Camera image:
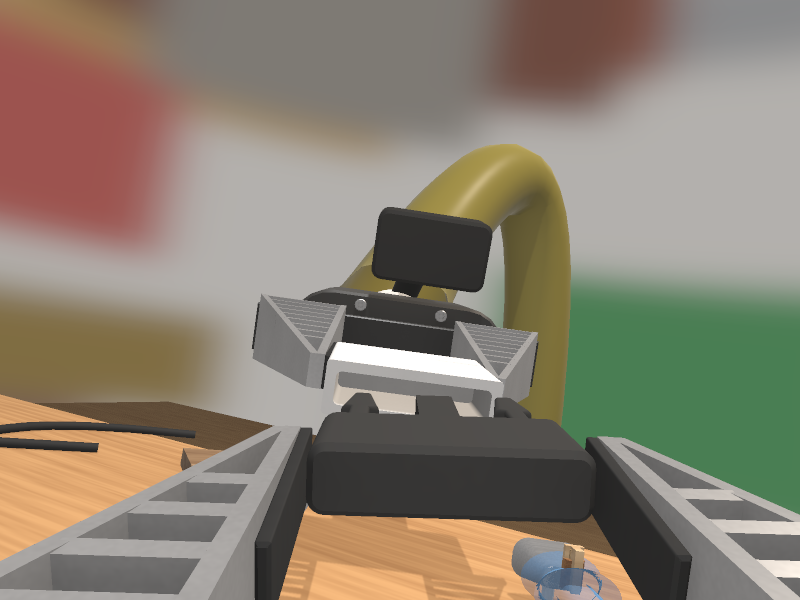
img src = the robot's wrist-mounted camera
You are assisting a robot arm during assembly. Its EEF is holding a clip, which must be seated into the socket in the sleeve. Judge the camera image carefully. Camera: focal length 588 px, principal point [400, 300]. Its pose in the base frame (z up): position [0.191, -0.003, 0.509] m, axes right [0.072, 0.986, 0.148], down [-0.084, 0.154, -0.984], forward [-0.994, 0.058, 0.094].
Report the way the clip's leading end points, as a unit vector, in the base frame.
[-0.99, 0.04, 0.15]
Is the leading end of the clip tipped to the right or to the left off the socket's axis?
Right
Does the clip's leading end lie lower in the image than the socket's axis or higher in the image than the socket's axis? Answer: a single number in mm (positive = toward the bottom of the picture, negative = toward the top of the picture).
-0.3
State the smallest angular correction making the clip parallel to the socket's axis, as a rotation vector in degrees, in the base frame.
[0, -1, 2]
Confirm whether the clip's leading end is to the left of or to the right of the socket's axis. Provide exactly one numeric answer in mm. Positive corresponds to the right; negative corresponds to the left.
2.9
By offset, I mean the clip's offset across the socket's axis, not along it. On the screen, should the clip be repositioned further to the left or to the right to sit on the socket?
It should be repositioned further to the left.
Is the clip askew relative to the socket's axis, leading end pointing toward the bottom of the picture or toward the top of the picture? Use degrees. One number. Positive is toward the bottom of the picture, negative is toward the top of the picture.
-0.5
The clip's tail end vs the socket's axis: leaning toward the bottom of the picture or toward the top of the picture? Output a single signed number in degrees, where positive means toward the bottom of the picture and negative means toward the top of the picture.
0.5
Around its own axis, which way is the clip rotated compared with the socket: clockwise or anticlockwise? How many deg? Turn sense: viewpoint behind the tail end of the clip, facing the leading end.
Anticlockwise, 6.0°
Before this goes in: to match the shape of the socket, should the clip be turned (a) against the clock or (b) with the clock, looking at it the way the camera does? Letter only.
b
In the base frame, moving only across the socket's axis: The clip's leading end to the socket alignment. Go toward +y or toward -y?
-y
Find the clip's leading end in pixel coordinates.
[432, 412]
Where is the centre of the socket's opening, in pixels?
[412, 397]
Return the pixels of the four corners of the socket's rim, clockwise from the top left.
[336, 370], [492, 391], [487, 424], [332, 404]
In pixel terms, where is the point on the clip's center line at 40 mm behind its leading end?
[451, 484]
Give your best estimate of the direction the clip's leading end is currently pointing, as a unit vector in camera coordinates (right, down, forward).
[-0.01, -0.05, 1.00]
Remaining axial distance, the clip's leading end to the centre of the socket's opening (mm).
Unclear from nearly end-on: about 7 to 22 mm. A look from the side would settle it.
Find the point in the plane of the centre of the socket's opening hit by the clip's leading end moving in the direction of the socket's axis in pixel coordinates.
[425, 396]
